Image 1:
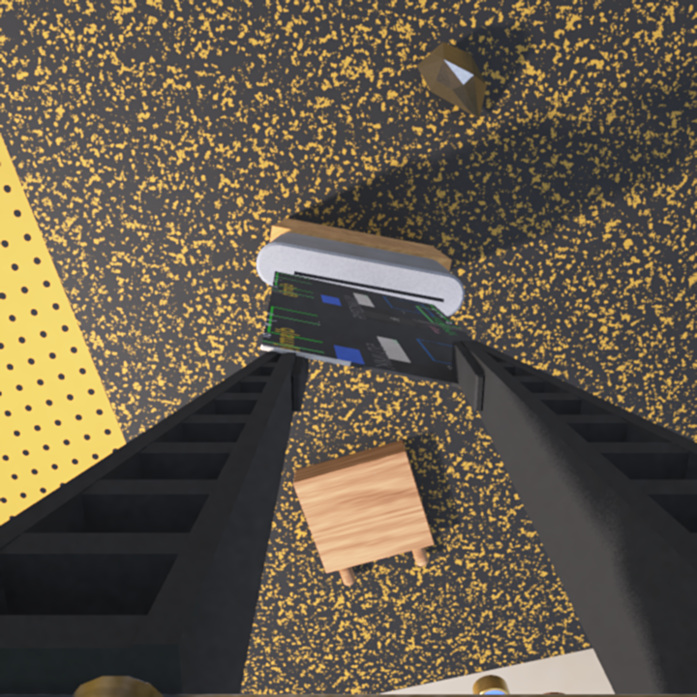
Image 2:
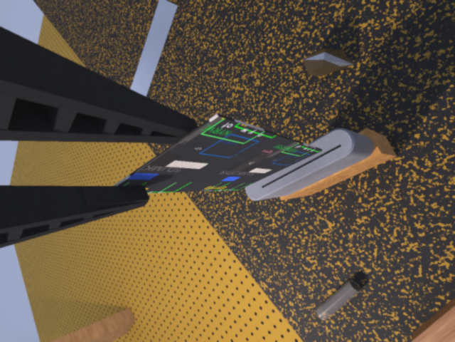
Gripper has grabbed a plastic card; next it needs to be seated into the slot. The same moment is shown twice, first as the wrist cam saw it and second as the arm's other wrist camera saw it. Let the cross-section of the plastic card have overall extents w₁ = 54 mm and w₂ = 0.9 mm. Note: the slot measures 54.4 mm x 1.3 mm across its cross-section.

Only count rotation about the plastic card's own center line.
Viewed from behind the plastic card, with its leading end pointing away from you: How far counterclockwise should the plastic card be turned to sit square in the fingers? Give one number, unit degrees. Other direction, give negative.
13.0
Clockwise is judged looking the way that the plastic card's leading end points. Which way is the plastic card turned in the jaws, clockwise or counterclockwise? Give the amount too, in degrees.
13.0° clockwise
